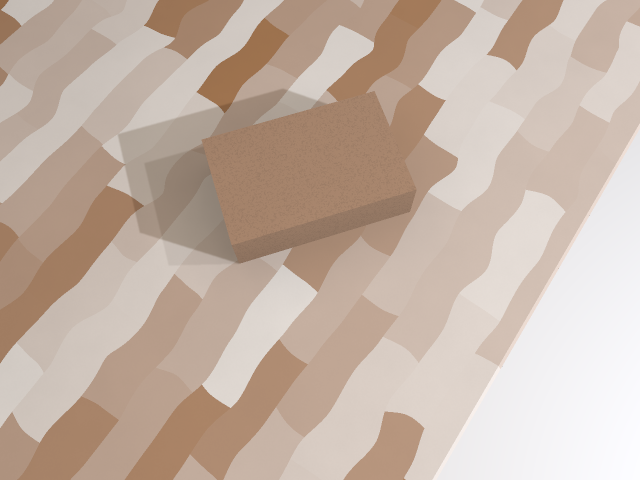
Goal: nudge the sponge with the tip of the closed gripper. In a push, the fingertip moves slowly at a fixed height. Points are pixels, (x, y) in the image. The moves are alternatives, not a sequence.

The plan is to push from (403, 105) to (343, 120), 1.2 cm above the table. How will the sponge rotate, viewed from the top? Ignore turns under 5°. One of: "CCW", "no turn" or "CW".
CCW

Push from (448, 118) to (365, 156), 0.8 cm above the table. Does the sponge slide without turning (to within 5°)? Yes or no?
Yes

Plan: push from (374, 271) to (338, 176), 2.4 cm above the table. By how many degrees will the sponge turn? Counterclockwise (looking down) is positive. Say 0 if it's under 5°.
21

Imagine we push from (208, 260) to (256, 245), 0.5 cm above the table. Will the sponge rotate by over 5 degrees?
Yes.

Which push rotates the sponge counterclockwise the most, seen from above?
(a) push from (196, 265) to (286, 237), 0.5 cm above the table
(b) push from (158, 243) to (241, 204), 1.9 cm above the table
(a)

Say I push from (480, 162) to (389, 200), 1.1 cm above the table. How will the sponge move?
It slides, and turns clockwise by about 10° (seen from above).

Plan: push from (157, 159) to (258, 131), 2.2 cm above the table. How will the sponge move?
It slides, and turns clockwise by about 25° (seen from above).

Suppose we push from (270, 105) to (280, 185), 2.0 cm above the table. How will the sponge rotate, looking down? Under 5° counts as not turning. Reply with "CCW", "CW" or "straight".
CCW

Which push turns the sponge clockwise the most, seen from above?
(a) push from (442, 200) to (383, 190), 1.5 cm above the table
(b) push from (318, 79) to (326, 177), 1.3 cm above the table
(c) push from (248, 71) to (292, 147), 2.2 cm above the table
(b)

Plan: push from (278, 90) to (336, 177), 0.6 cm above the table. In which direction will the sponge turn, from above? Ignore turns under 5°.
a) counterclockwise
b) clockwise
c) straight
b

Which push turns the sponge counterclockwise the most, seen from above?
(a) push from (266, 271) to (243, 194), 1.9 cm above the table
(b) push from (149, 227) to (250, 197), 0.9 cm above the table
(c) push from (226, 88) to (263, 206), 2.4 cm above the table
(c)

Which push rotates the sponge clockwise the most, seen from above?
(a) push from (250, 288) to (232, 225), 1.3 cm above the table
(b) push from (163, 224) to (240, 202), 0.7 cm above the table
(a)
